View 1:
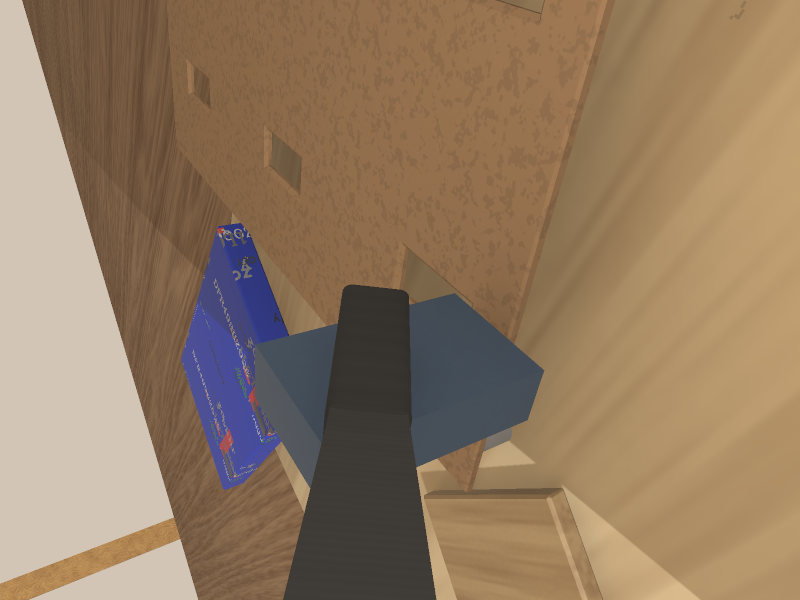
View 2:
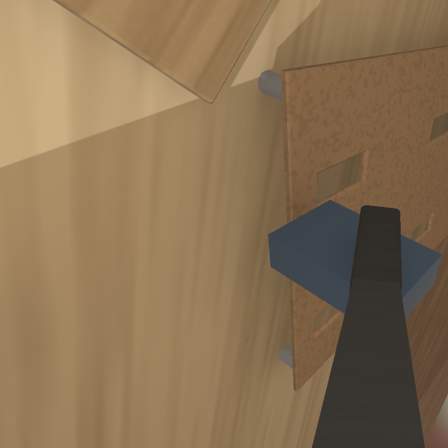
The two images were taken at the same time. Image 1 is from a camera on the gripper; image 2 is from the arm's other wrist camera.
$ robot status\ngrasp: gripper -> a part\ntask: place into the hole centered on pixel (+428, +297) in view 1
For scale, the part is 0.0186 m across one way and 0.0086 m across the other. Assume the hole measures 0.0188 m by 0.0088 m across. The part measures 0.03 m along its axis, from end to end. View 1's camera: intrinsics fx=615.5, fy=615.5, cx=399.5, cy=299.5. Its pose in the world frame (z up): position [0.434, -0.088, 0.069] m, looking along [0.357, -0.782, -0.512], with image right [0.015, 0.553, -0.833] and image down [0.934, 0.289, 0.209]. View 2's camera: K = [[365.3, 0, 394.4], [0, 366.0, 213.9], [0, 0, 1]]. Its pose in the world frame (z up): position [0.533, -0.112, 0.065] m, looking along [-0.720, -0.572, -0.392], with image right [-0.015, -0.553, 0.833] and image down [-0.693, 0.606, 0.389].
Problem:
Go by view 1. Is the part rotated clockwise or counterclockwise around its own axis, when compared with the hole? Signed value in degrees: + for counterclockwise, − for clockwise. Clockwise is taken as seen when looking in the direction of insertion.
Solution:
0
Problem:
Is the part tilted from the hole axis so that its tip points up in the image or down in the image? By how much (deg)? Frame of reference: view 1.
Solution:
0 degrees
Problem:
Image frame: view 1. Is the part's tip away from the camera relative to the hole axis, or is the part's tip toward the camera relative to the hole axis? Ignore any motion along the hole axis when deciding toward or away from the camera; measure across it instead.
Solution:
toward
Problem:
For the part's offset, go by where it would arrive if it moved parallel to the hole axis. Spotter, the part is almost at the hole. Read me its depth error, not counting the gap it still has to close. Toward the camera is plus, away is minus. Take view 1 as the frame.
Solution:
+17 mm
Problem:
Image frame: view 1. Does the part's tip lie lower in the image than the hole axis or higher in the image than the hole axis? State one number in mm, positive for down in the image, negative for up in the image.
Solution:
11
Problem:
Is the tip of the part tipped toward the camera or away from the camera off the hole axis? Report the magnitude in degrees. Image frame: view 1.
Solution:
0 degrees
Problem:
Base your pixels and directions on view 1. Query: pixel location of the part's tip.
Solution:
[489, 353]
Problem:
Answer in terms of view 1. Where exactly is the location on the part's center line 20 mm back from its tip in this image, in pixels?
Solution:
[364, 395]
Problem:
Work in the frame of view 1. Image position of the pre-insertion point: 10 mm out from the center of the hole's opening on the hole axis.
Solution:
[377, 310]
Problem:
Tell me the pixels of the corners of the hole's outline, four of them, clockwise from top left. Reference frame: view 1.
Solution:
[401, 247], [468, 305], [458, 350], [395, 290]
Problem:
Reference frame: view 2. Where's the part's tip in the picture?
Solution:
[301, 231]
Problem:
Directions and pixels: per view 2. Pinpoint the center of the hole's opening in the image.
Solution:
[344, 178]
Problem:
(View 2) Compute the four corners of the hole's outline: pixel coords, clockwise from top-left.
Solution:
[319, 175], [366, 152], [364, 180], [319, 206]
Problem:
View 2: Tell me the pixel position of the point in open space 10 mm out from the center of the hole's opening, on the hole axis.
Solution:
[374, 192]
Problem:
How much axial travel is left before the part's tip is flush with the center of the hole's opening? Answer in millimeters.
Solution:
5 mm
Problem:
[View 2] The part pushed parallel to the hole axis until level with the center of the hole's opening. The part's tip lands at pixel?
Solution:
[287, 223]
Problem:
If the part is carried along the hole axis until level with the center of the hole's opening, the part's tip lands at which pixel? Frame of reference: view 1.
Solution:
[513, 345]
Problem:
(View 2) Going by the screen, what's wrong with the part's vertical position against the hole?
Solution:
It's low
